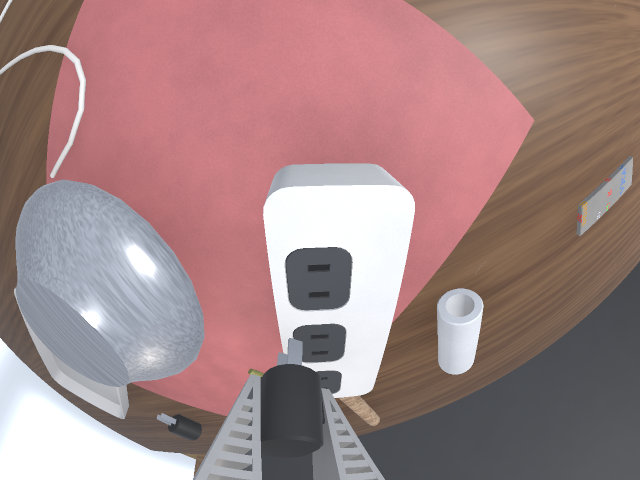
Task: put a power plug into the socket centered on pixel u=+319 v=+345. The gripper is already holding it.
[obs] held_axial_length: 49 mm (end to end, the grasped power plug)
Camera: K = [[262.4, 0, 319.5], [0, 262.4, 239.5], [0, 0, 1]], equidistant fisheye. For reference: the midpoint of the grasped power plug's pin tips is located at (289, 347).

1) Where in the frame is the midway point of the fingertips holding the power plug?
(287, 388)
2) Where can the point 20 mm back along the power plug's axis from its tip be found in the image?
(287, 384)
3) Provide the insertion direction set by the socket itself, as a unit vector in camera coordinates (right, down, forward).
[-0.07, -0.49, 0.87]
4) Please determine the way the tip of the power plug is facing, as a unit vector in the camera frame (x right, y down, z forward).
[-0.03, -0.50, 0.87]
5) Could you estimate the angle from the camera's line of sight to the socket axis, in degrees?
53
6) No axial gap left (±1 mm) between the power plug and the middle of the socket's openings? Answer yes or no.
Yes
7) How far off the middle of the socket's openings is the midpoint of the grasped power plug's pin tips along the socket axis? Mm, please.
0.3 mm
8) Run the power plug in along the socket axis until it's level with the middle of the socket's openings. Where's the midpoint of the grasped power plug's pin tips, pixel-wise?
(289, 346)
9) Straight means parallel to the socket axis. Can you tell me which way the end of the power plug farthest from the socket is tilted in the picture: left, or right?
Left
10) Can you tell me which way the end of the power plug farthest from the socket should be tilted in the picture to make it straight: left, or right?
Right
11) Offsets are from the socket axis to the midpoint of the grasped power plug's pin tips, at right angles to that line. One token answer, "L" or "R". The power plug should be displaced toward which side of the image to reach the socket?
R
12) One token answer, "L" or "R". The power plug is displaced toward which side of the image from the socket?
L
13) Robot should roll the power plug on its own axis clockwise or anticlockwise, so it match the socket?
anticlockwise
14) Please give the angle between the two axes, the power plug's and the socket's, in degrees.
2
